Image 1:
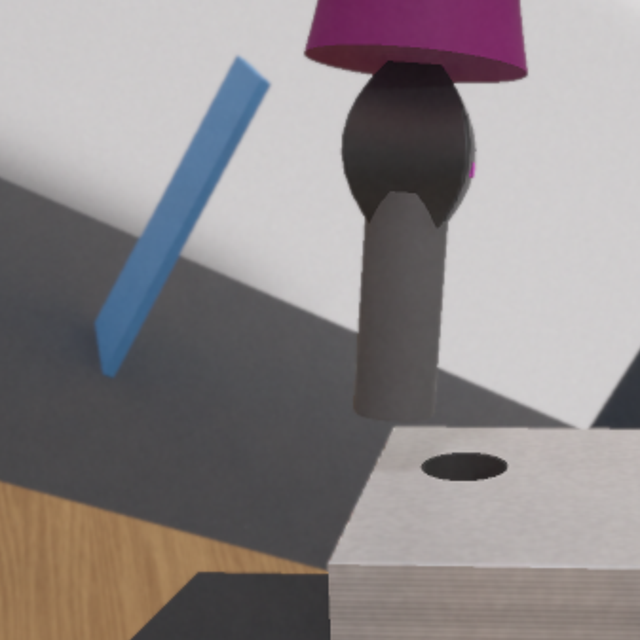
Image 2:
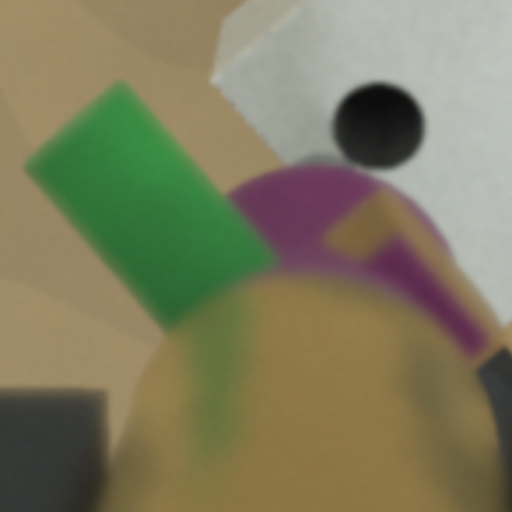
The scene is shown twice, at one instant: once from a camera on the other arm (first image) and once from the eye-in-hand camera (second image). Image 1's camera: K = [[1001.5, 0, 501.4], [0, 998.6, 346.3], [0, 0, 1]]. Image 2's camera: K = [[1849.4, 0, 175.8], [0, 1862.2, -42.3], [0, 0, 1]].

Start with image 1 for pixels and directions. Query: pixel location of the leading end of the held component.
(393, 413)
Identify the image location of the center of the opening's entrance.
(464, 466)
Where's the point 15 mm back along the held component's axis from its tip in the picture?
(407, 209)
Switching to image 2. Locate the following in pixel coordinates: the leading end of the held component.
(322, 195)
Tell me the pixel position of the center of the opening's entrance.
(378, 126)
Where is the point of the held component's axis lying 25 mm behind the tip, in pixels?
(317, 307)
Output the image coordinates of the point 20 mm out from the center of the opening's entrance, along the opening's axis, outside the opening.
(386, 237)
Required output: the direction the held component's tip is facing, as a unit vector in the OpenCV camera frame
[0.09, -0.11, 0.99]
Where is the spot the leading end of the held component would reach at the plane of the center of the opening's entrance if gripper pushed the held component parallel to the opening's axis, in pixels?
(323, 174)
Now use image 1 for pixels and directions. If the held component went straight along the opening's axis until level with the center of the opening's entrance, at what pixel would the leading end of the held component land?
(395, 466)
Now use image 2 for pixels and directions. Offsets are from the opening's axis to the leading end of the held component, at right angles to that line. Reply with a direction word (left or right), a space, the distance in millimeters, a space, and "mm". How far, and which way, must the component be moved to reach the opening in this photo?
right 3.9 mm
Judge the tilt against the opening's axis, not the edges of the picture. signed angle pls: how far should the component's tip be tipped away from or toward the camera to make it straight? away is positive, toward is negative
-7°
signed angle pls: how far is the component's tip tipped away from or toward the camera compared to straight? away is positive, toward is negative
+7°
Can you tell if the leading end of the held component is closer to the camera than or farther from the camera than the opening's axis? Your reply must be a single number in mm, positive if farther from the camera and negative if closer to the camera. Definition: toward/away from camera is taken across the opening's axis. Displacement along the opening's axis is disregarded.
3.4
